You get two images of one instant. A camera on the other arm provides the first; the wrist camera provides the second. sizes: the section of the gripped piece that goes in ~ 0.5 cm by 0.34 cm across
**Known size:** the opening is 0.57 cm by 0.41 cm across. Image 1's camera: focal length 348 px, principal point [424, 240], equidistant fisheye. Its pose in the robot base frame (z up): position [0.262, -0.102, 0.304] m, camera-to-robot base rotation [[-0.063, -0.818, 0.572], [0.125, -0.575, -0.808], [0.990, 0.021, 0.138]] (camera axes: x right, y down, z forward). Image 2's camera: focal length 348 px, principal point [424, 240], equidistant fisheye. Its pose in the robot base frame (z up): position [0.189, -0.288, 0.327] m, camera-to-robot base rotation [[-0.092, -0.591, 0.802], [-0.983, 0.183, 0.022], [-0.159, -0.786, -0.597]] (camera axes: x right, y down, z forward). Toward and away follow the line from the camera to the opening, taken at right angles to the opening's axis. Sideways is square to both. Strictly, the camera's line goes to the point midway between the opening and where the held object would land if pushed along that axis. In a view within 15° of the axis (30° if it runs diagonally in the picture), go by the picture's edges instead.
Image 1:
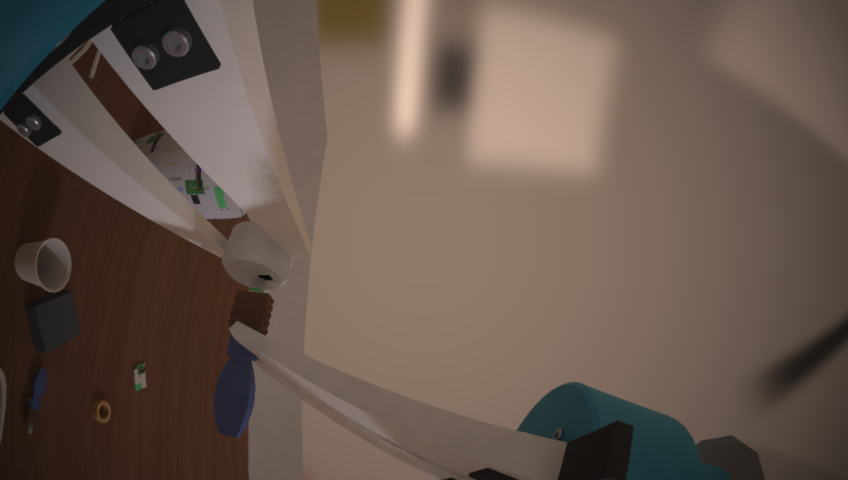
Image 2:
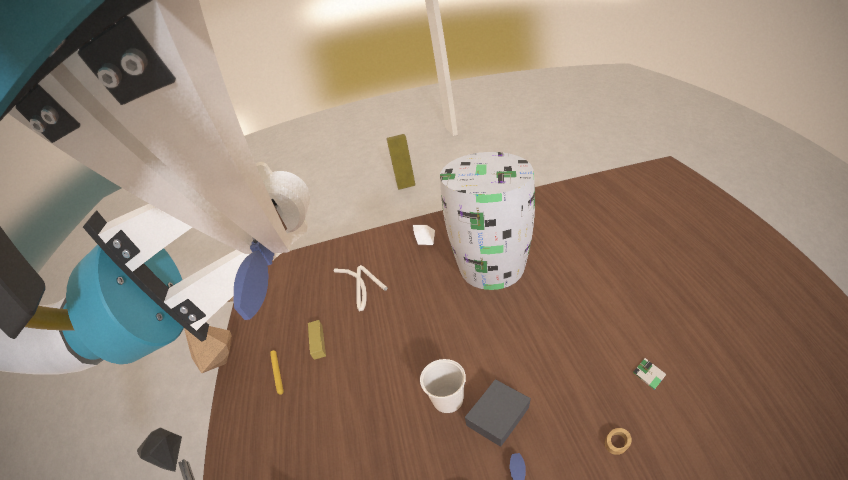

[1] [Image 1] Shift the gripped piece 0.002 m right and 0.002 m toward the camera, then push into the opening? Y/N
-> No. Turn the gripped piece 8° counterclockwise, as seen from its tail end. Then make that move, and slide it straight in.
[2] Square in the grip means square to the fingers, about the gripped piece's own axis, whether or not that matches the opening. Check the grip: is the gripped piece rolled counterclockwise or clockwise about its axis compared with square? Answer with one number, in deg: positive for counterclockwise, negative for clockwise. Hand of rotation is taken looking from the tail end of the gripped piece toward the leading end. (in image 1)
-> 7
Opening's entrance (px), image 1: [265, 277]
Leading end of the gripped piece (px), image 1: [259, 279]
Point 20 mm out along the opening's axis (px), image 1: [254, 325]
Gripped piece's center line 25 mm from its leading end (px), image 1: [245, 339]
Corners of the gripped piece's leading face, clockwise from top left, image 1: [252, 277], [263, 278], [266, 282], [255, 281]
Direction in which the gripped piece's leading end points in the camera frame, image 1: [0.01, -0.81, 0.58]
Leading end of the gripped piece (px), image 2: [277, 209]
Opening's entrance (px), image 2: [272, 204]
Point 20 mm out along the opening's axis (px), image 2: [261, 231]
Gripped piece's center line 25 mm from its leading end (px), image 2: [264, 244]
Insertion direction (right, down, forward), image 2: [-0.10, -0.64, 0.76]
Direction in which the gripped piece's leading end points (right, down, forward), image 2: [-0.10, -0.64, 0.76]
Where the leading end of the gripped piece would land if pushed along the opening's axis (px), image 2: [277, 209]
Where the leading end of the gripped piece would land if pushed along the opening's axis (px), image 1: [259, 278]
